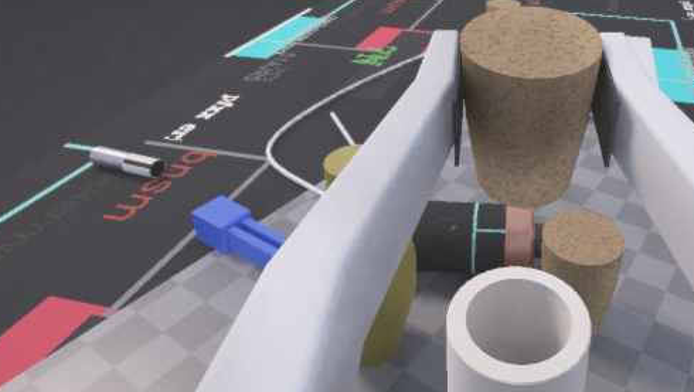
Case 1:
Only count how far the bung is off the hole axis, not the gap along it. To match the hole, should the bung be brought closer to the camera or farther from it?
Closer
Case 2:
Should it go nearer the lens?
Yes
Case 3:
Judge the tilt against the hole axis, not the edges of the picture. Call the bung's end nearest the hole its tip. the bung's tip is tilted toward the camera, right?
no
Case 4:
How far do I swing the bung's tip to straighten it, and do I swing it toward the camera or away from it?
10°, toward the camera
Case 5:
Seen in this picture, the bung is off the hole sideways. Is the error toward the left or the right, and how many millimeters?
Toward the left, 0.9 mm
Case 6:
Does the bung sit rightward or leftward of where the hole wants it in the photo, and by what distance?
Leftward, 0.9 mm
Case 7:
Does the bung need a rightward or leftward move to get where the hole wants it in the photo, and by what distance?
Rightward, 0.9 mm
